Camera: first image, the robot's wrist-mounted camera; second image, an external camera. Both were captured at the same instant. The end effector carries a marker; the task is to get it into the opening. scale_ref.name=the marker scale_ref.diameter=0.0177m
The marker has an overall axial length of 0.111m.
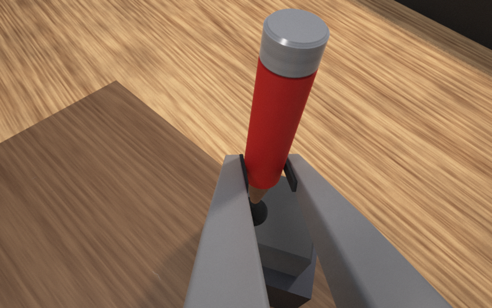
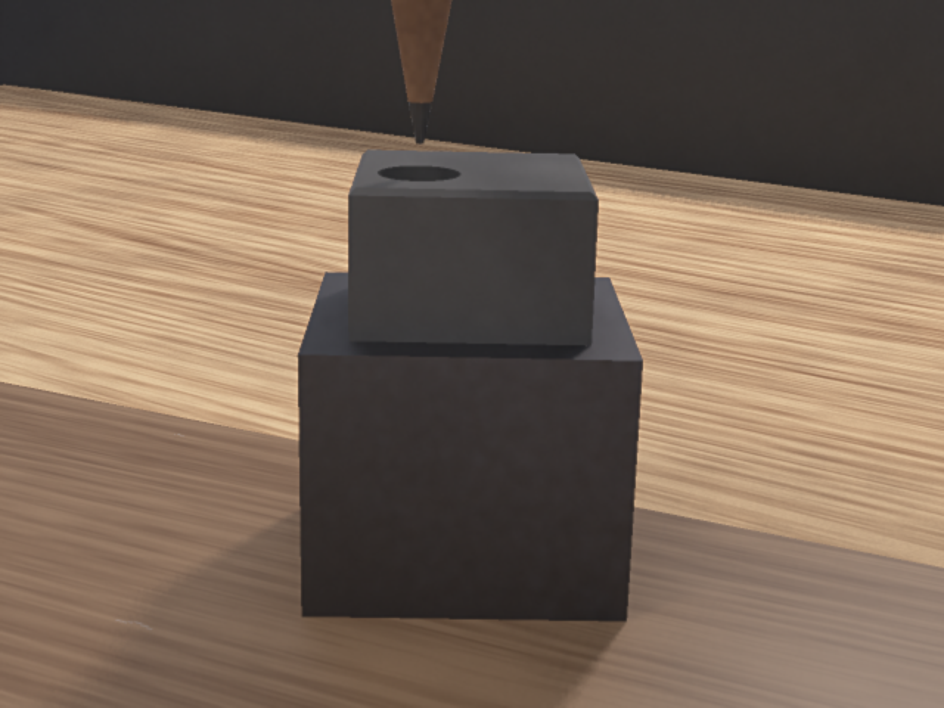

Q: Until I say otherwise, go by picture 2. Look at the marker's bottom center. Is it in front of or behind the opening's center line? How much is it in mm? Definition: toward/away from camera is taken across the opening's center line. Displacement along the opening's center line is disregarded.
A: In front, 0.2 mm
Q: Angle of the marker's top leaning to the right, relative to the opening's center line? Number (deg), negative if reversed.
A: 0
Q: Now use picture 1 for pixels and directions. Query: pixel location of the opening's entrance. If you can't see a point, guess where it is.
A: [252, 211]
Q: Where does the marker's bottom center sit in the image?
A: [253, 206]
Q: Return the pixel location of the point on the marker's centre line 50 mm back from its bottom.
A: [265, 156]
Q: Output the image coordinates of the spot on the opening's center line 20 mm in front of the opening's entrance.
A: [255, 195]
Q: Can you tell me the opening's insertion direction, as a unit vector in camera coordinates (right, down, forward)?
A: [-0.08, 0.58, 0.81]
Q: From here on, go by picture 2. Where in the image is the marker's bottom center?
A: [419, 143]
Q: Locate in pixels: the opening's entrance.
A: [419, 173]
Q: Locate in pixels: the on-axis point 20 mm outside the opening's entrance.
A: [420, 82]
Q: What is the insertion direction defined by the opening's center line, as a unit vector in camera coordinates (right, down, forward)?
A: [-0.02, 0.95, 0.31]
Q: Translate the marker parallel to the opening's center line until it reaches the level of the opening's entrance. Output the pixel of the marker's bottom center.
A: [419, 173]
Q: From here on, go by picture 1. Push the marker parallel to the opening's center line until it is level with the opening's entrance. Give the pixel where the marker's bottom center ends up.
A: [252, 211]
